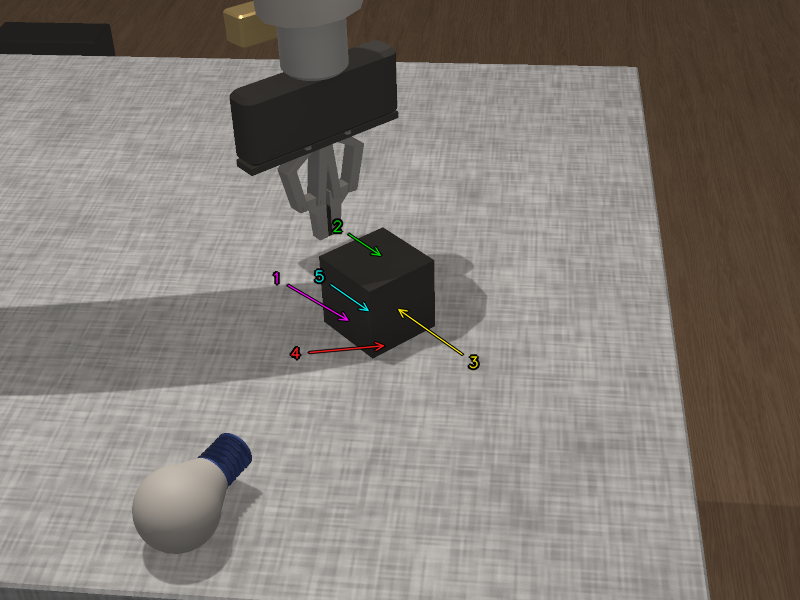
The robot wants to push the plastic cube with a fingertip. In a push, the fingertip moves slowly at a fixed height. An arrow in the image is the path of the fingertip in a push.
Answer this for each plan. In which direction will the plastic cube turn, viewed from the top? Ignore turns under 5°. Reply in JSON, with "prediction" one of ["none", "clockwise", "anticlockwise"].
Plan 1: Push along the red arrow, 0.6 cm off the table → {"prediction": "anticlockwise"}
